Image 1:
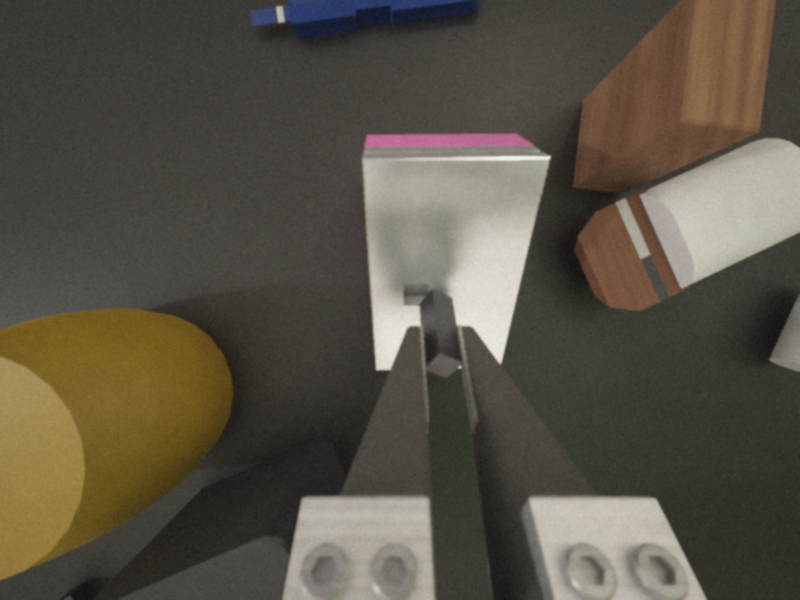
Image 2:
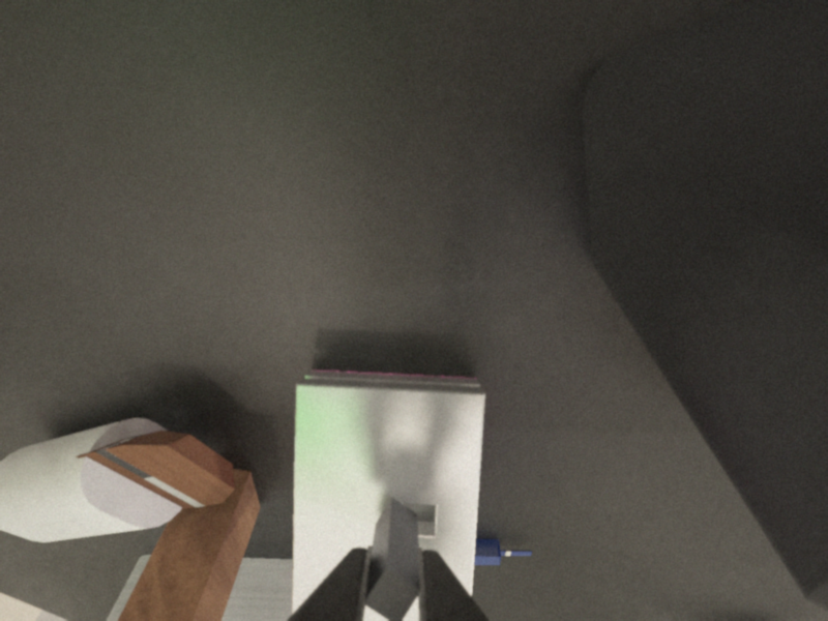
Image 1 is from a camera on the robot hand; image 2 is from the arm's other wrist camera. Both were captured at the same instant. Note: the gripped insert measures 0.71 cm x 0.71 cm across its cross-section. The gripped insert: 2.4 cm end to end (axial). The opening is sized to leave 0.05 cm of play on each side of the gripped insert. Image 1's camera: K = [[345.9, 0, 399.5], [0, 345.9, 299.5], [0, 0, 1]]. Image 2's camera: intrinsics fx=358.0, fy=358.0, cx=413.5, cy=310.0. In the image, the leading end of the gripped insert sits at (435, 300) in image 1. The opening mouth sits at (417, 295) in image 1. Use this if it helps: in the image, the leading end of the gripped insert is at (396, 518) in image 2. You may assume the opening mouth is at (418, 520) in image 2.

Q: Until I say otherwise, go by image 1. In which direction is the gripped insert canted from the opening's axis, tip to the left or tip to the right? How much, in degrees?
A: 2° right
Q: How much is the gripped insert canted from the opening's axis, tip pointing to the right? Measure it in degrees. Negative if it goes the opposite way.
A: +2
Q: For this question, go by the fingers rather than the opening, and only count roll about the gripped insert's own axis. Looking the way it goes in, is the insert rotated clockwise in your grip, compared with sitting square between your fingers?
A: Yes
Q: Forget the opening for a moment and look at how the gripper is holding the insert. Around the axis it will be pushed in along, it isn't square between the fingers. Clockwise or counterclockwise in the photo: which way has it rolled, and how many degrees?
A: clockwise, 30 degrees
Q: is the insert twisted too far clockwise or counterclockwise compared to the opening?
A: clockwise
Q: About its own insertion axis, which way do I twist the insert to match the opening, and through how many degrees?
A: Counterclockwise, through 30 degrees.
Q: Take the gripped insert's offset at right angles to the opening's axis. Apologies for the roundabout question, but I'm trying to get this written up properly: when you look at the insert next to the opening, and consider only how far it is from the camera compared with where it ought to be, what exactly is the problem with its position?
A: It's too far from the camera
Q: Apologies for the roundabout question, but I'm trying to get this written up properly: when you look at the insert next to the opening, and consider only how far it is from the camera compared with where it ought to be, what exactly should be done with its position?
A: Move it closer to the camera
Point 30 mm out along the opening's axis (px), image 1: (426, 370)
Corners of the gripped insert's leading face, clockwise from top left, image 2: (391, 497), (417, 513), (400, 539), (375, 523)
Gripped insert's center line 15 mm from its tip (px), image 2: (394, 561)
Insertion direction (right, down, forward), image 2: [0.01, -0.09, 1.00]
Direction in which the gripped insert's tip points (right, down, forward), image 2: [-0.02, 0.02, 1.00]
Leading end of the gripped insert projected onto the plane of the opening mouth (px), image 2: (396, 514)
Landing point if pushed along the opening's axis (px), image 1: (435, 298)
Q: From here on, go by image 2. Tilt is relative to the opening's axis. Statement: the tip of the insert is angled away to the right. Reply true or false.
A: false
